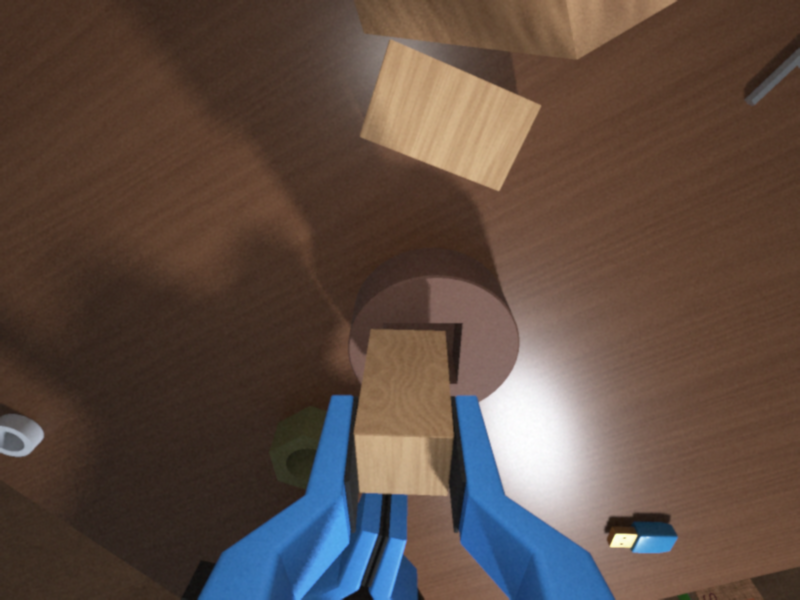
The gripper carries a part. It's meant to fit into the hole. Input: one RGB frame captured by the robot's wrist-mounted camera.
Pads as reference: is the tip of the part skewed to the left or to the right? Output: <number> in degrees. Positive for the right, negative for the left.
2

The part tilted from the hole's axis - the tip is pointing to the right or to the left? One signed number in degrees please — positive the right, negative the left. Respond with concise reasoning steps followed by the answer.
Tip at (407, 357)
30 mm back along its center line: (404, 432)
If it were straight, that would be at (409, 427)
The difference has a component of 5.1 px to the left
At about 3.76 px/mm, that's 5.1 / 3.76 = 1.4 mm
Its tail end leans asin(1.4 / 30) = 3° that way, so its tip points to the right
=> 3

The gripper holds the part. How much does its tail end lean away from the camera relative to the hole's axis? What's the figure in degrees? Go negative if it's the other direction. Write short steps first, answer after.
If it were straight, the part would be seen about 38° from end-on
It's seen about 41° from end-on
Its tail end leans 41 - 38 = 3° further from the camera, so its tip points nearer to the camera
=> 3

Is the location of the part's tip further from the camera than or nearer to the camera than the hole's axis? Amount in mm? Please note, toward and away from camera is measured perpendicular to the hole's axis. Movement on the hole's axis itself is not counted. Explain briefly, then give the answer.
Tip at (407, 357), hole at (422, 354)
Gap along the axis ≈ 6.9 mm
Pushed straight in, it lands at (407, 345)
Its miss has a component of 10.1 px nearer to the camera
Scale that way ≈ 2.36 px/mm
Offset = 10.1 / 2.36 = 4.3 mm
=> nearer, 4.3 mm

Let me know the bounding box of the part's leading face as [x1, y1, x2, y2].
[370, 328, 445, 384]

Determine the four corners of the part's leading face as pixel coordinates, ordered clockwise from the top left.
(370, 328), (445, 330), (441, 384), (373, 382)

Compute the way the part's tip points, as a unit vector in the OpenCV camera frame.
[0.04, -0.55, 0.84]

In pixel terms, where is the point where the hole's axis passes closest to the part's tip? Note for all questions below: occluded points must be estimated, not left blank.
(423, 367)
